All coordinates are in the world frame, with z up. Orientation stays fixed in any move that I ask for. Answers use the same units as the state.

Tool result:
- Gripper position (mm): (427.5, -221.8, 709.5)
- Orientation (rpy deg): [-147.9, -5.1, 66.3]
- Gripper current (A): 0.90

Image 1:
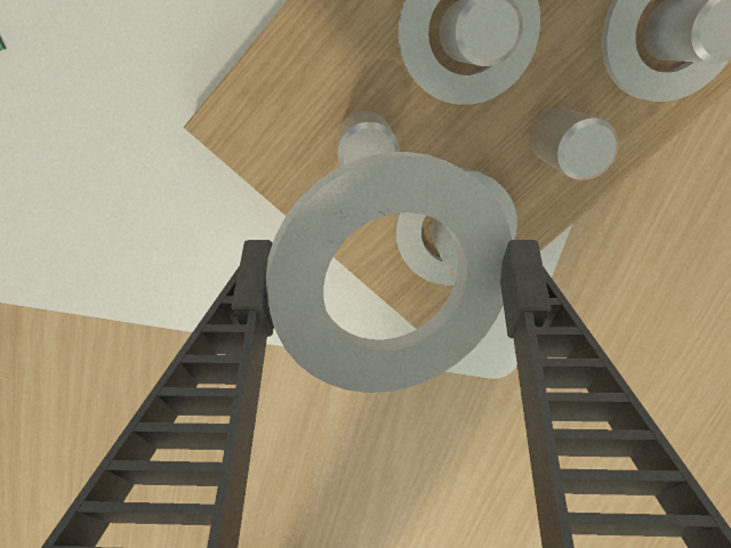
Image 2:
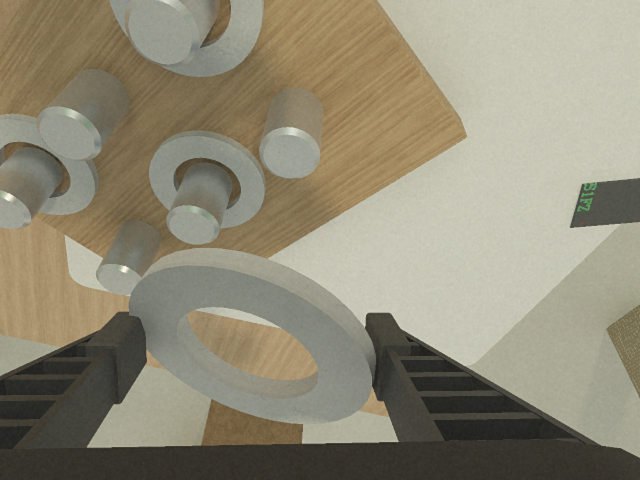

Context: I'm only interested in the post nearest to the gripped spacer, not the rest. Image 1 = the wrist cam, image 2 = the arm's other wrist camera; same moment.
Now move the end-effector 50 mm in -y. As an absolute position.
(427.5, -271.8, 709.5)
